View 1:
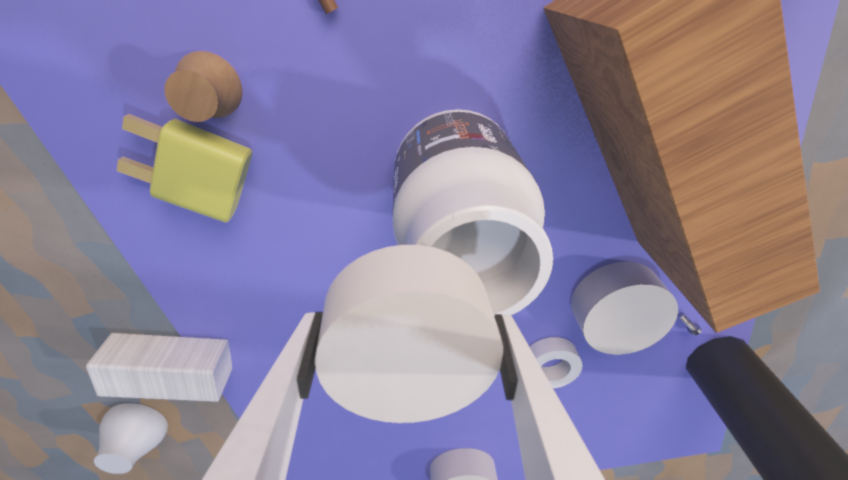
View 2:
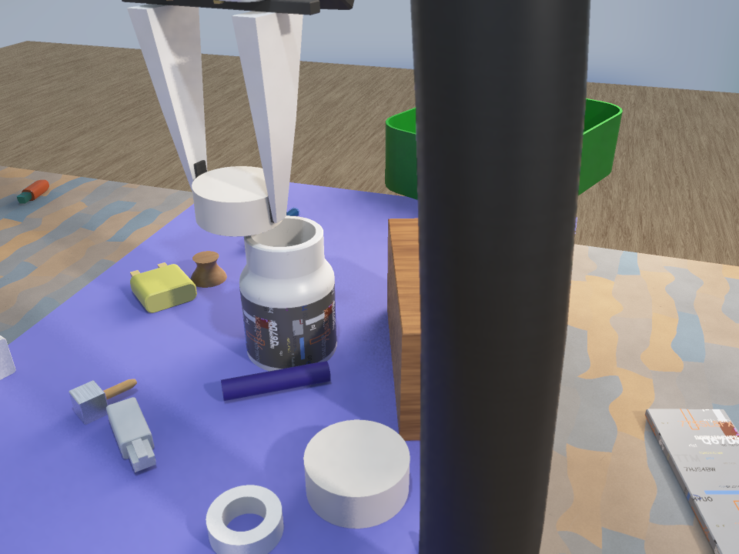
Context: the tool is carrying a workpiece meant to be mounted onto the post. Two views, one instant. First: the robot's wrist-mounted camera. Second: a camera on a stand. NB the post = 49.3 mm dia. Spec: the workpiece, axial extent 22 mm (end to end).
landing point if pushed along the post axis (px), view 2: (241, 229)
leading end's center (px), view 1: (406, 312)

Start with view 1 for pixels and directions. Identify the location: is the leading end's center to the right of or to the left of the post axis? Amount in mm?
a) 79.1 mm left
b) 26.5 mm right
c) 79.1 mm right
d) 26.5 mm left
d
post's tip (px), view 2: (283, 232)
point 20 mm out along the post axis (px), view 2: (281, 202)
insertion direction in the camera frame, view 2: [0.00, 0.87, 0.50]

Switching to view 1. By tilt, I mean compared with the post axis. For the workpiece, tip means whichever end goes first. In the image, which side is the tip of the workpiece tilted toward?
Left

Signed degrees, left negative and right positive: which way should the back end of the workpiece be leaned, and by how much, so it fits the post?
-2.3°

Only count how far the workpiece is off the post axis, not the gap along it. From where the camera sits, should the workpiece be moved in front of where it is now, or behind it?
in front
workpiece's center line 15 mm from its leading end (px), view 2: (238, 194)
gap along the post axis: 8.8 mm
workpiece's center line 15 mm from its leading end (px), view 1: (409, 345)
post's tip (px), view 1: (481, 271)
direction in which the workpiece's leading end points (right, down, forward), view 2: [-0.03, 0.85, 0.52]
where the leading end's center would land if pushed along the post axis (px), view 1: (406, 295)
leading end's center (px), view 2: (240, 216)
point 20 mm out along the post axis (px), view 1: (491, 311)
